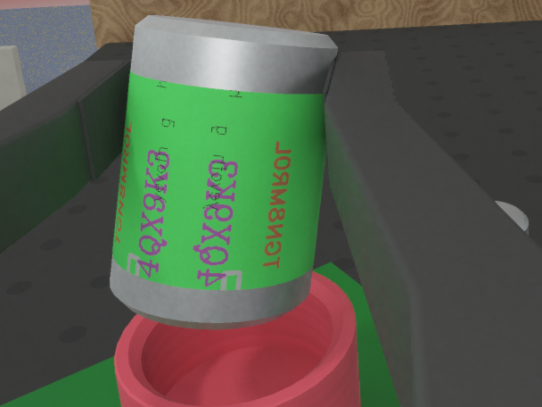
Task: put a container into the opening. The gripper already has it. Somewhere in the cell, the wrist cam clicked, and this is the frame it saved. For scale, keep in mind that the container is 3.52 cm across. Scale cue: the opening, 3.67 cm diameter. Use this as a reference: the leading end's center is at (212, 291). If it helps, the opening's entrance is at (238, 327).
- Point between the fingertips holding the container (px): (236, 91)
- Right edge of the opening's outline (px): (330, 308)
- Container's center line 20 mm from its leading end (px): (224, 183)
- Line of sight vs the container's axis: 68 degrees
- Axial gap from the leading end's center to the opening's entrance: 12.3 mm
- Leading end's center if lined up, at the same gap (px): (232, 272)
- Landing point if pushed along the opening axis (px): (219, 348)
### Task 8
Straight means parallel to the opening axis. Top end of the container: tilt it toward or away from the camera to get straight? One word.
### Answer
toward
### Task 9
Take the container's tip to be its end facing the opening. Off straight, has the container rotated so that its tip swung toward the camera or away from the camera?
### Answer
Toward the camera
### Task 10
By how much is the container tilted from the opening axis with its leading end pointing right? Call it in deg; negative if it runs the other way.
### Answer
-12
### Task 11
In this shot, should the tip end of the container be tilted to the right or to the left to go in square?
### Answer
It should be tilted to the right.
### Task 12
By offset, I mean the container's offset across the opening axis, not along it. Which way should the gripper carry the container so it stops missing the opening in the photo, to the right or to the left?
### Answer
It should carry it to the right.
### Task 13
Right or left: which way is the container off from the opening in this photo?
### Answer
It's off to the left.
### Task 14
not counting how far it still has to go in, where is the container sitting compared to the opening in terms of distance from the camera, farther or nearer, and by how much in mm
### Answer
nearer, 5.0 mm
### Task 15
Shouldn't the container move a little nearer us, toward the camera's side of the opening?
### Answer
No
